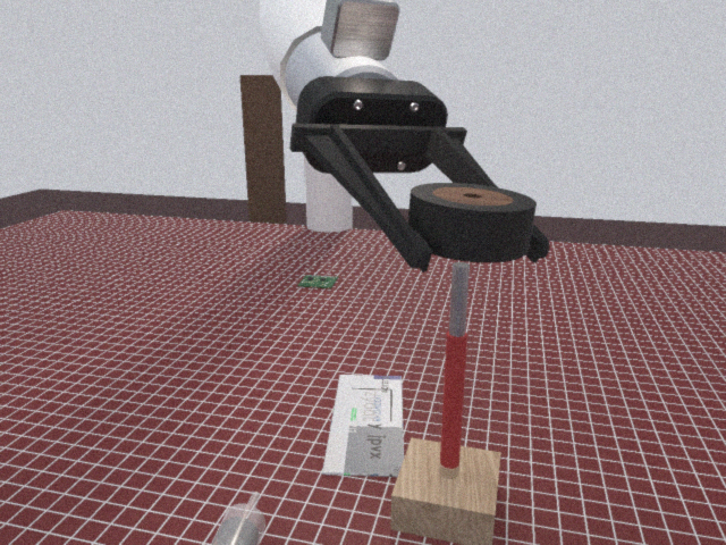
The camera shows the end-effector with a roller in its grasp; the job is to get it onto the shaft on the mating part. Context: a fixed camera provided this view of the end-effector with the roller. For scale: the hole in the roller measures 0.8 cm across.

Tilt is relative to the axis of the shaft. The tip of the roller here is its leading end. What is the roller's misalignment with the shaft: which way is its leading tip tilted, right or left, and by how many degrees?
Left, 4 degrees
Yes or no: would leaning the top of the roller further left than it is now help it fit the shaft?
yes
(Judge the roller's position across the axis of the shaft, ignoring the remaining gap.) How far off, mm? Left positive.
-1.7 mm
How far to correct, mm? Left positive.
1.7 mm
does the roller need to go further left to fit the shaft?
yes
